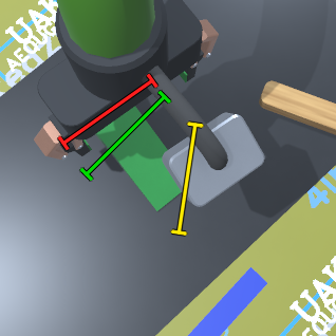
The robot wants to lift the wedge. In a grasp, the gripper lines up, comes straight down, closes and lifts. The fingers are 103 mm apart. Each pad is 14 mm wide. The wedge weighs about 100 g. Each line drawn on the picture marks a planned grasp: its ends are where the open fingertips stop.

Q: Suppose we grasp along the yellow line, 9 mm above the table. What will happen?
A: A finger catches its edge, and pushes it aside.
